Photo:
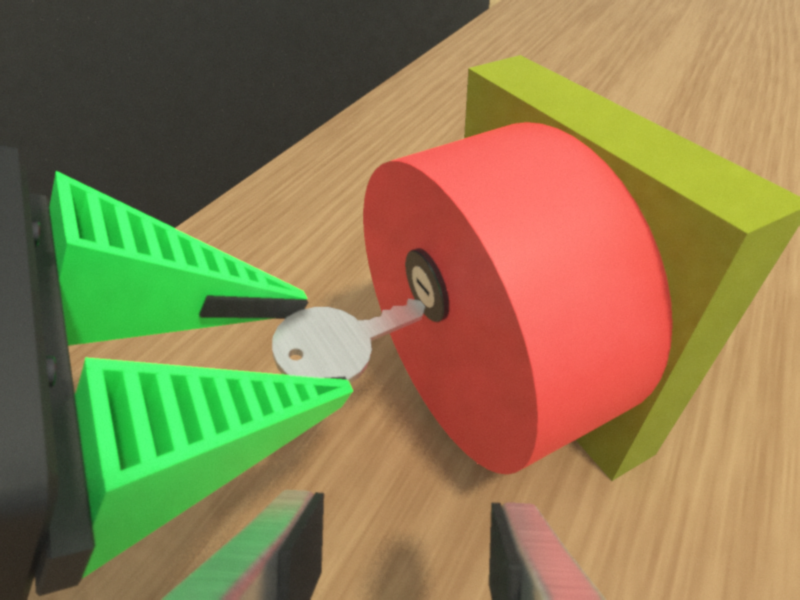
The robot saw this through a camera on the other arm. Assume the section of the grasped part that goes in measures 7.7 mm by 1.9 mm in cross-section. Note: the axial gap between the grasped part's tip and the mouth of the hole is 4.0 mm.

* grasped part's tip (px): [422, 305]
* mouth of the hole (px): [422, 286]
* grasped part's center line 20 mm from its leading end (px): [366, 328]
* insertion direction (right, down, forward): [0.88, -0.35, 0.32]
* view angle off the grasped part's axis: 59 degrees
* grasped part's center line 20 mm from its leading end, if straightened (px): [363, 329]
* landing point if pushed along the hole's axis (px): [433, 301]
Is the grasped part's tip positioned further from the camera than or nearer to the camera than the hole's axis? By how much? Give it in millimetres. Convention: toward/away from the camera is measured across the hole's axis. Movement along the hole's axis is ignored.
4.0 mm nearer
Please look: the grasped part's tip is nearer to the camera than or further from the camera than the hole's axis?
nearer
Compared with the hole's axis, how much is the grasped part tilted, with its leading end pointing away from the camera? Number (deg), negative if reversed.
10
